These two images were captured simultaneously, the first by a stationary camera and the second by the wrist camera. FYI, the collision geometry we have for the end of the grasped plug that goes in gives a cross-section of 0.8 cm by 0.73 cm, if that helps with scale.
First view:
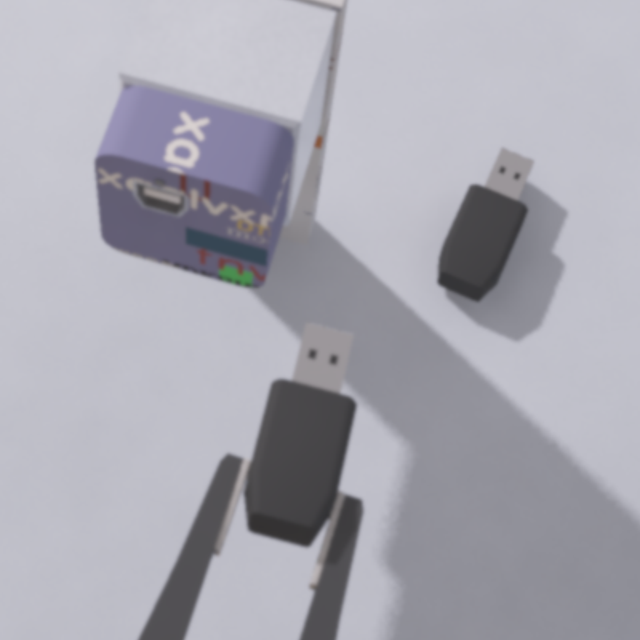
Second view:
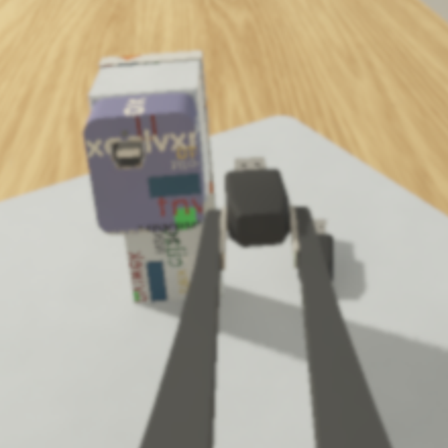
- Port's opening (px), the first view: (160, 199)
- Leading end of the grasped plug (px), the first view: (327, 338)
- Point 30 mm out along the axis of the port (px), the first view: (104, 355)
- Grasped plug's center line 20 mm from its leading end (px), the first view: (301, 445)
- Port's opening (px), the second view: (128, 154)
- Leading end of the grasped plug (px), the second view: (249, 170)
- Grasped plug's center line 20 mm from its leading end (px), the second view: (255, 201)
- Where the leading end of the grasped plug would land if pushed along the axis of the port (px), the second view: (247, 140)
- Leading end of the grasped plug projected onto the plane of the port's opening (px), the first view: (352, 249)
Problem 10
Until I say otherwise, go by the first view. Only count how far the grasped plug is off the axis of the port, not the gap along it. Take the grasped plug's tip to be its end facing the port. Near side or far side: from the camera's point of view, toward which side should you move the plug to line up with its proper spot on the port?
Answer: Far side
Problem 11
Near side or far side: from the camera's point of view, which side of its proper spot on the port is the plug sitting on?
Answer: Near side
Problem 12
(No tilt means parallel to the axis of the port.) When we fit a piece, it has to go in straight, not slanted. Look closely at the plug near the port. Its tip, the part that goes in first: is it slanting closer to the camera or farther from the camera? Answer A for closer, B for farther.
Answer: B
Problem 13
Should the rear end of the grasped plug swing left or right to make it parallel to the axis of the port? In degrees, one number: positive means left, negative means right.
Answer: 1.8
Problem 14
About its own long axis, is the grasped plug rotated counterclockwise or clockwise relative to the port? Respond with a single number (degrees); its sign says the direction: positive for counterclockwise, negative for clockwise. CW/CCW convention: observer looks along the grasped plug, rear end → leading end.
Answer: -2.0
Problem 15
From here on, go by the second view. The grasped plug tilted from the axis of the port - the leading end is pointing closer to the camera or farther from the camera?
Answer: Farther
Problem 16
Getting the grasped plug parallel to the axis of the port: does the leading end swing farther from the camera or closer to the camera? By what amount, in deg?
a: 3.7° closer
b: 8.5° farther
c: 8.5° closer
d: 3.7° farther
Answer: c
